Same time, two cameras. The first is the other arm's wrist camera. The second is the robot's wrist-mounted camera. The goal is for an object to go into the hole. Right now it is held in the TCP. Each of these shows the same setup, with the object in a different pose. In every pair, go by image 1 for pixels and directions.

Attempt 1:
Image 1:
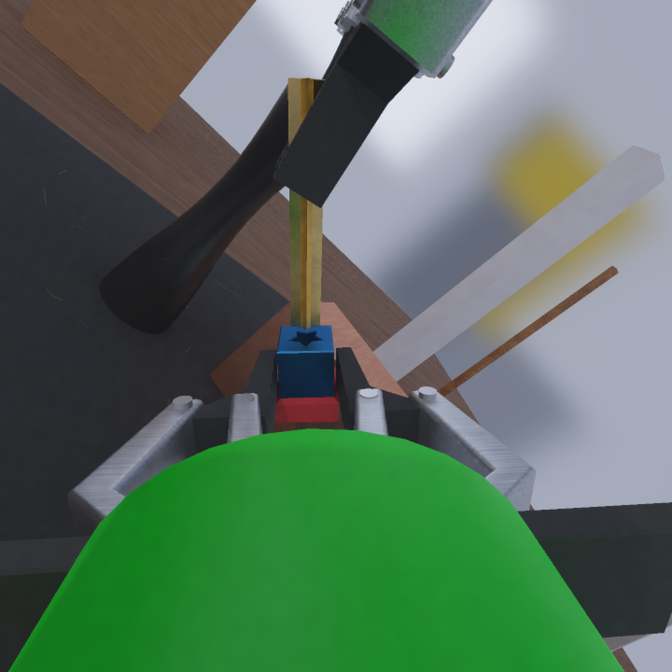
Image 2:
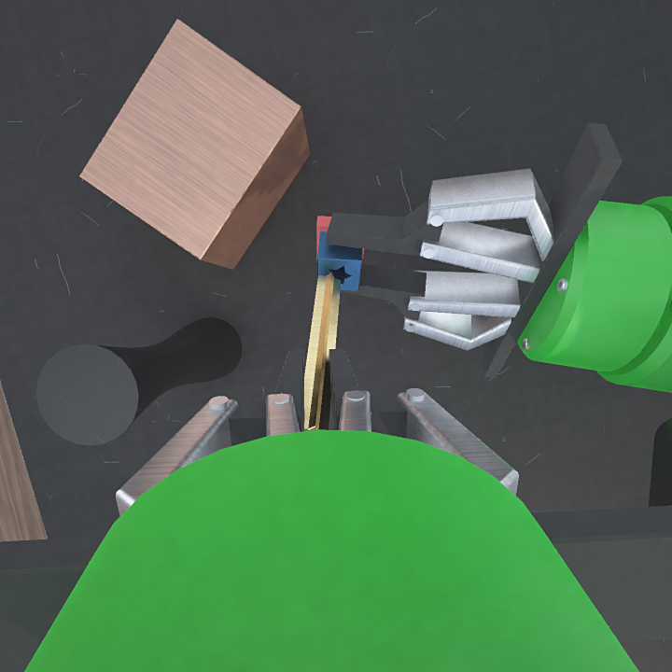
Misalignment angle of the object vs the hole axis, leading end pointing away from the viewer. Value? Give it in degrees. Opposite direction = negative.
-1
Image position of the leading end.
(305, 324)

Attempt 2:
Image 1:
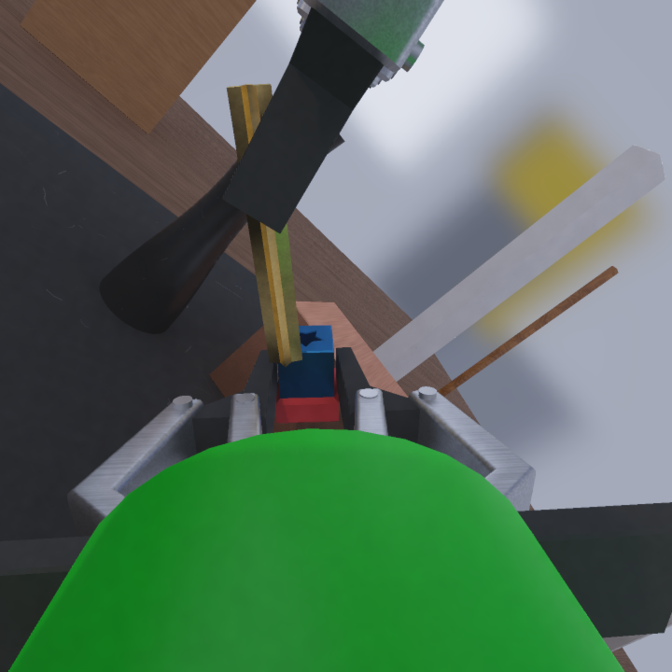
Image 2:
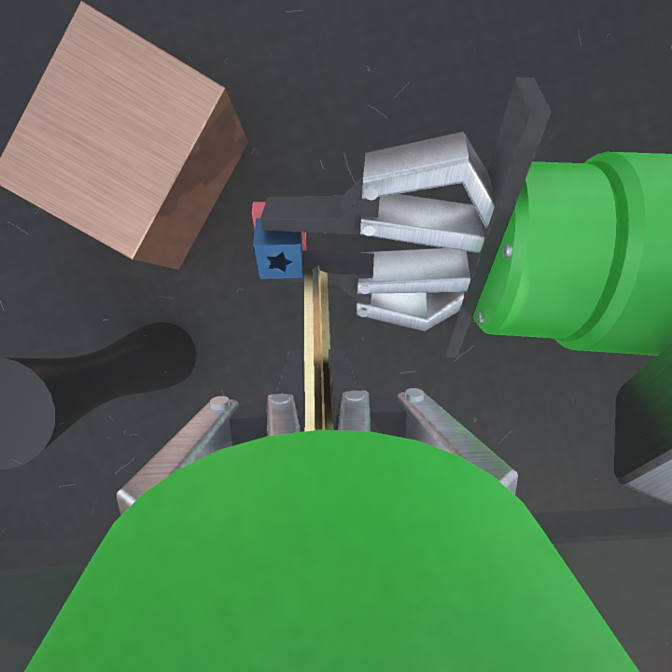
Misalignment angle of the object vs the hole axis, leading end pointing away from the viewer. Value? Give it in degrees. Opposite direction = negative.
-1
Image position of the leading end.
(286, 359)
